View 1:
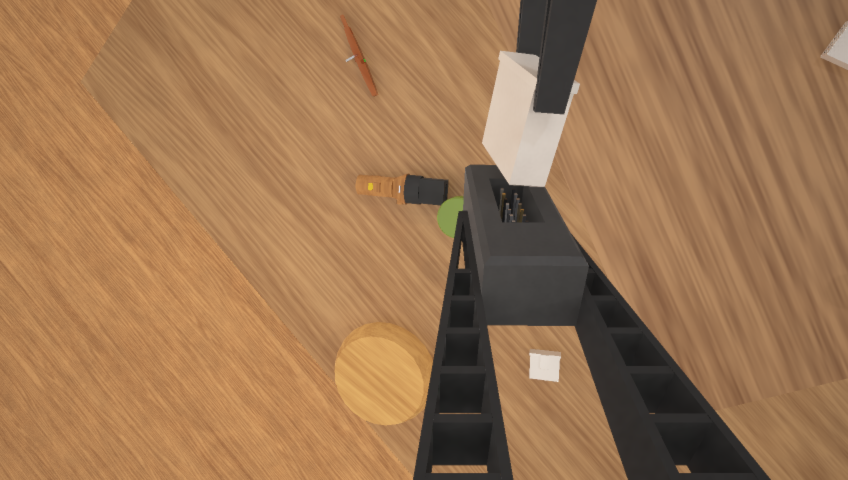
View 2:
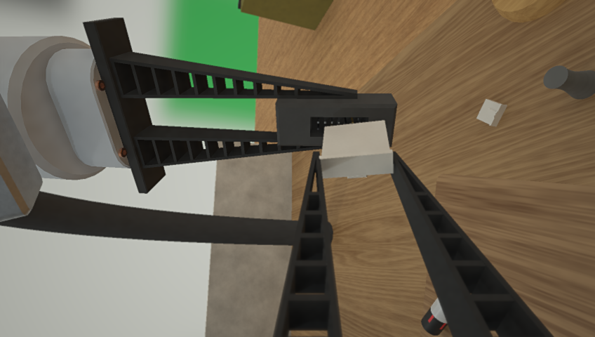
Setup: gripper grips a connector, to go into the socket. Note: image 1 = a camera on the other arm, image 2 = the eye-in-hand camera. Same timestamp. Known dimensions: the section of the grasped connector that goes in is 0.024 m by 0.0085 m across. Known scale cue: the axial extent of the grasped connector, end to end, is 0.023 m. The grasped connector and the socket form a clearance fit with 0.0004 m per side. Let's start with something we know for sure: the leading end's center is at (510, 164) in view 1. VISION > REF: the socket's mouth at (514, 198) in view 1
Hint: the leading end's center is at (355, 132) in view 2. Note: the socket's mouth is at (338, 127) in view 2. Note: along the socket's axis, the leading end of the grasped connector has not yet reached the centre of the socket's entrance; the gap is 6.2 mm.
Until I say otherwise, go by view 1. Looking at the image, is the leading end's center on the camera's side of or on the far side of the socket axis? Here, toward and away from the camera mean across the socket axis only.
far side
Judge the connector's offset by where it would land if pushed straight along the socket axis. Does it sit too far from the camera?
Yes.
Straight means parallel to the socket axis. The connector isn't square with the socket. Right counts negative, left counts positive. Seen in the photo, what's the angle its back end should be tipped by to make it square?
8°
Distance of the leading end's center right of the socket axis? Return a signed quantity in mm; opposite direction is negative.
-2
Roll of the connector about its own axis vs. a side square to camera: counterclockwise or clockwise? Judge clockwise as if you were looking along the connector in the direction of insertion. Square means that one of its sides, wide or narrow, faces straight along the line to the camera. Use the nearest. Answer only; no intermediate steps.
counterclockwise
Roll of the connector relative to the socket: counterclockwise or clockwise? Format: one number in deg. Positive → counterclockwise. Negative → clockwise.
9
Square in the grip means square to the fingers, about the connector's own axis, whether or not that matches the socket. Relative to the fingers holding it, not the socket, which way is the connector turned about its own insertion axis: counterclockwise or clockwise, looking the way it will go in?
Counterclockwise
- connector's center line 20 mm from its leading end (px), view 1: (532, 81)
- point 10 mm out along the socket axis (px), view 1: (518, 158)
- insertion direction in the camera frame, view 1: [0.00, 0.87, 0.50]
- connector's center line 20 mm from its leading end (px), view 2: (355, 160)
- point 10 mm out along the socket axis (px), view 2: (339, 136)
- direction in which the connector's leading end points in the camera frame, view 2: [0.12, -0.61, 0.78]
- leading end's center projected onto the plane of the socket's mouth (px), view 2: (353, 126)
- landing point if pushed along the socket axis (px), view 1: (508, 187)
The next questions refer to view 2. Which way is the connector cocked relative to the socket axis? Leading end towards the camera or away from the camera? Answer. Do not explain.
towards
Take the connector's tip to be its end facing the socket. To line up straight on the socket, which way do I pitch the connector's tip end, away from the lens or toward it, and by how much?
Away from the lens, 7°
